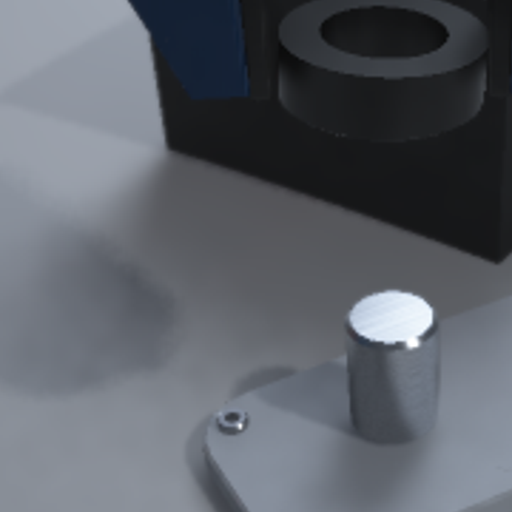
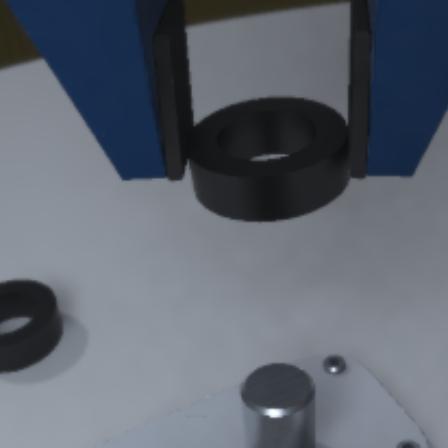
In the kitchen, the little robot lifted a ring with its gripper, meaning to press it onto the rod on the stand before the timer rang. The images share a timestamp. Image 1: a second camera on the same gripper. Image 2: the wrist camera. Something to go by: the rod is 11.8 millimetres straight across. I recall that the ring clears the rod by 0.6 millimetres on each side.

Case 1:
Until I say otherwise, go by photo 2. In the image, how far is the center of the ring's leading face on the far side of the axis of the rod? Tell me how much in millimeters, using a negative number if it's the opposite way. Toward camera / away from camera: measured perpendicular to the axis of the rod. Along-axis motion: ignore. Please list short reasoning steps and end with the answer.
Photo 2: leading end at [272, 178], rod at [277, 385]
Photo 1: leading end at [380, 92], rod at [391, 316]
Let g be the gap along the axis, d the offset away from photo 2's camera, and s the offset to the right in photo 2
s ≈ 0.4 mm
In photo 2 it looks 28.7 mm out along the axis: 0.7 g + 0.71 d = 28.7
In photo 1 it looks 24.0 mm out along the axis: 0.79 g - 0.62 d = 24.0
Solving: g = 35.0 mm, d = 5.9 mm
Answer: 5.9
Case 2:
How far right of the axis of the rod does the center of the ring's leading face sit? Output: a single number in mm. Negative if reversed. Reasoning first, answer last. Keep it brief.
Leading end at [272, 178], rod at [277, 385]
Gap along the axis ≈ 35.1 mm
Pushed straight on, it lands at [279, 360]
Its miss has a component of 2.7 px right
Scale that way ≈ 6.32 px/mm
Offset = 2.7 / 6.32 = 0.4 mm
Answer: 0.4
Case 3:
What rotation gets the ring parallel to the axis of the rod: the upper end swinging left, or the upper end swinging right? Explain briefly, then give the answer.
Leading end at [272, 178]
10 mm back along its center line: [264, 117]
If it were straight, that would be at [269, 116]
The difference has a component of 5.7 px left
At about 7.83 px/mm, that's 5.7 / 7.83 = 0.7 mm
Its upper end leans asin(0.7 / 10) = 4° that way, so its leading end points right
Answer: right
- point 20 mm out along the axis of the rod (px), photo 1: [387, 182]
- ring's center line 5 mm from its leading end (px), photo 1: [383, 51]
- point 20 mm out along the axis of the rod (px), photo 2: [273, 288]
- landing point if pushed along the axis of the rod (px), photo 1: [389, 345]
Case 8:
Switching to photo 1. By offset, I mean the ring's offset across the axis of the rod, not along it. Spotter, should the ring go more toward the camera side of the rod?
No
